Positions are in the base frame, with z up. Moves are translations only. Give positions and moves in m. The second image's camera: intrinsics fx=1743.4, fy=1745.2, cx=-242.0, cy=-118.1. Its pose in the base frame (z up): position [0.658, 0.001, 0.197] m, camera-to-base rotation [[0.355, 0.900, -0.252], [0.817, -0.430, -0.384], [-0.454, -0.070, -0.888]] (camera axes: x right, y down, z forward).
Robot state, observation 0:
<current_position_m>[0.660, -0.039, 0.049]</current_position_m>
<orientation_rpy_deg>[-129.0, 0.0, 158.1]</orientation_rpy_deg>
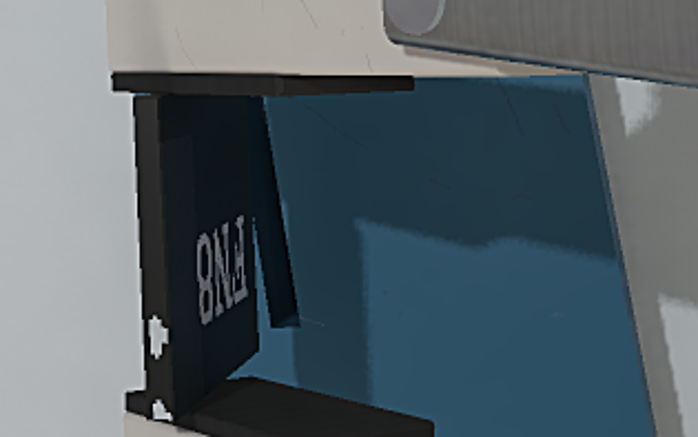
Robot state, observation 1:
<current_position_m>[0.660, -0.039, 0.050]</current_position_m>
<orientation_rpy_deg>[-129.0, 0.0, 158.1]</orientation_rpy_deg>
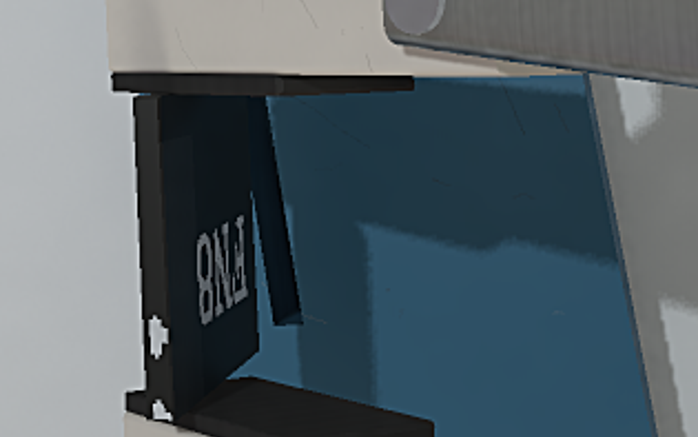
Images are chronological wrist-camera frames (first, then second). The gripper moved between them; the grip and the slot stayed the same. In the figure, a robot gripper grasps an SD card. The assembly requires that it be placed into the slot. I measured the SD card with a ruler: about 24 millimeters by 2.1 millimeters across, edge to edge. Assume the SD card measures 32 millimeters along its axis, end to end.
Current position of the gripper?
[0.660, -0.039, 0.050]
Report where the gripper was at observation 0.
[0.660, -0.039, 0.049]
